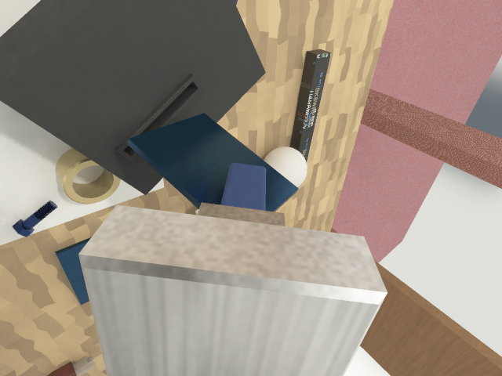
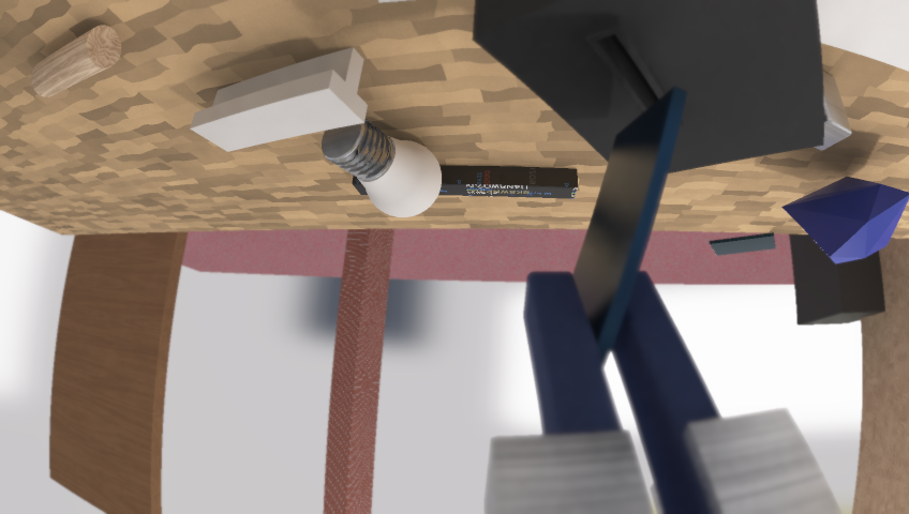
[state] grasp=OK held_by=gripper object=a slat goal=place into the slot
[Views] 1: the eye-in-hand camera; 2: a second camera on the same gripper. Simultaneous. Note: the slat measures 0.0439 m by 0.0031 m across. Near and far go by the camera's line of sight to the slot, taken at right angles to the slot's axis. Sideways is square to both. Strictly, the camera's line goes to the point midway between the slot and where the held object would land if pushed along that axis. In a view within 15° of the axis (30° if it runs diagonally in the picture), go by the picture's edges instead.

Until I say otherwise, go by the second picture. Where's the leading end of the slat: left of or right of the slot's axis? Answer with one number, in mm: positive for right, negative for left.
0.0
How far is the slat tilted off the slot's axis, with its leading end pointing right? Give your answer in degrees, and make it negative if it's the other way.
20
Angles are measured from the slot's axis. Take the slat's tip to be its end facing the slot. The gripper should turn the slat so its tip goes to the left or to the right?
So the tip goes to the left.
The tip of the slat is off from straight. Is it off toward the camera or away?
toward
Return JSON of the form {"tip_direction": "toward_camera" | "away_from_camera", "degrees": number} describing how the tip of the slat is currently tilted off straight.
{"tip_direction": "toward_camera", "degrees": 8}
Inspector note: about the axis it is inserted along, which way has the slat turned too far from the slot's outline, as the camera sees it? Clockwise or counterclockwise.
clockwise
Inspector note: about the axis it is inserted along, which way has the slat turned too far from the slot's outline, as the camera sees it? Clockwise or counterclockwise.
clockwise
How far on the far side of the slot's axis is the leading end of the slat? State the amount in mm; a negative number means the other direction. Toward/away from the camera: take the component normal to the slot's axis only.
-0.5
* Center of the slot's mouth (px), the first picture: [161, 118]
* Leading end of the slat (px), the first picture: [169, 126]
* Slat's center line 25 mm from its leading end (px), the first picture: [209, 160]
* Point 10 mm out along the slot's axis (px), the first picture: [171, 127]
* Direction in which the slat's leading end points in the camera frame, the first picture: [-0.74, -0.62, 0.24]
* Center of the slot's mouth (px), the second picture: [642, 88]
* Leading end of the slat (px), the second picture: [646, 116]
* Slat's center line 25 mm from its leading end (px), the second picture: [619, 210]
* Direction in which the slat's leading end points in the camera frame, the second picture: [0.32, -0.95, -0.03]
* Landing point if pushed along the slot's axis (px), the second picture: [642, 87]
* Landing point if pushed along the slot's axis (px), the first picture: [160, 119]
